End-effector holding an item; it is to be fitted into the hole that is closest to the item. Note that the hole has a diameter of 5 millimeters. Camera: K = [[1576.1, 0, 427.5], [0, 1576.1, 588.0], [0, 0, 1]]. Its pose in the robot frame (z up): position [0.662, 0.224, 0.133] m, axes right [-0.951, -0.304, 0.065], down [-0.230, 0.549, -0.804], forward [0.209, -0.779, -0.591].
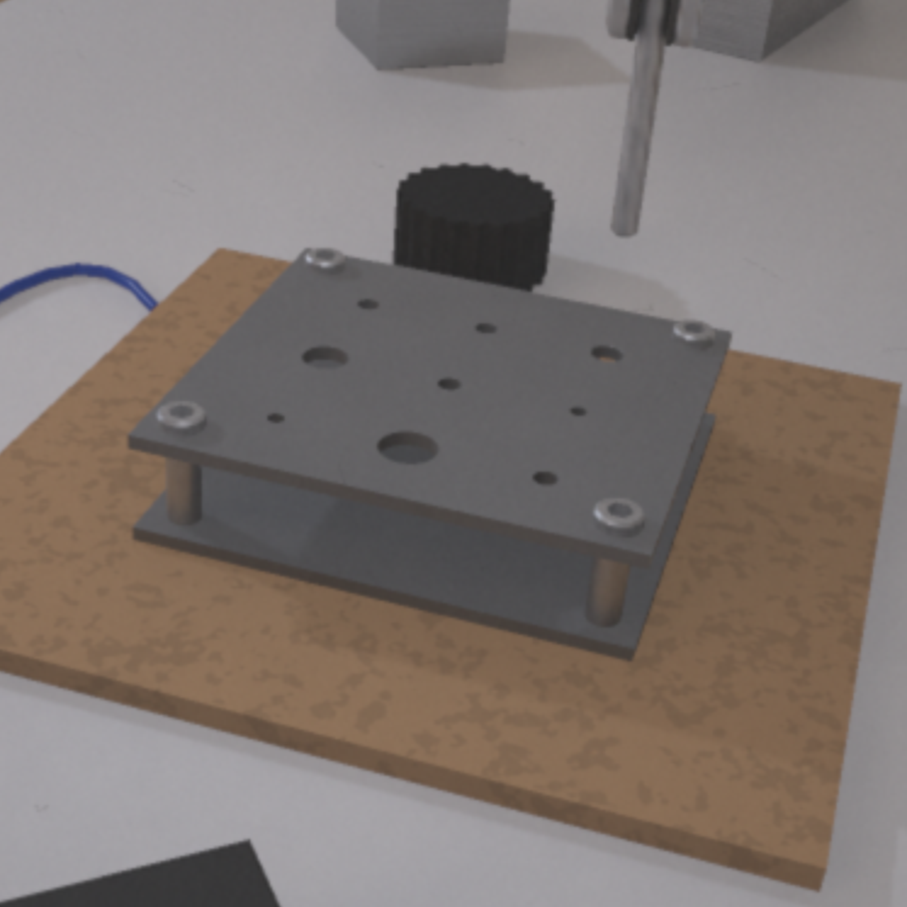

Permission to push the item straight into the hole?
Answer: Yes. It's lined up and straight, so push it straight in.
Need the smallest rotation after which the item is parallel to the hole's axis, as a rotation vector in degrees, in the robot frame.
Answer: [0, 0, 0]
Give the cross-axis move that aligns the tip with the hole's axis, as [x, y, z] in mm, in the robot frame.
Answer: [-0.2, -0.3, 0.0]
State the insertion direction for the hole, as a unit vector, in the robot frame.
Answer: [0.00, 0.00, -1.00]
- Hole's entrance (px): (607, 353)
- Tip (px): (623, 233)
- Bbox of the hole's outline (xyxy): [591, 345, 623, 360]
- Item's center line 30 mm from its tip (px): (653, 24)
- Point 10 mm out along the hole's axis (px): (616, 293)
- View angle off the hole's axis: 63°
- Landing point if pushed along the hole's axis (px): (606, 353)
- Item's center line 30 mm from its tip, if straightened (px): (654, 24)
